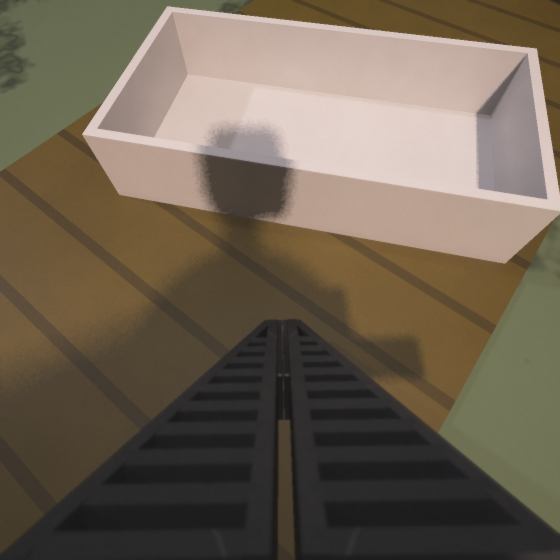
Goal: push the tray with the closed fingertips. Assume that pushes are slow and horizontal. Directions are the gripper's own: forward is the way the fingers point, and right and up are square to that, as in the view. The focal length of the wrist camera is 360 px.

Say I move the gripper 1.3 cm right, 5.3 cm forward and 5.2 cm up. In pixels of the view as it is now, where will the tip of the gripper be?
[309, 174]

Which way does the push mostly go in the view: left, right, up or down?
up

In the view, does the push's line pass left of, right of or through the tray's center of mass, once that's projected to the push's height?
Through it

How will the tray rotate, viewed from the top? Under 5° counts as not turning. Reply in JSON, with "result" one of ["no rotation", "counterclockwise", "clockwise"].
{"result": "no rotation"}
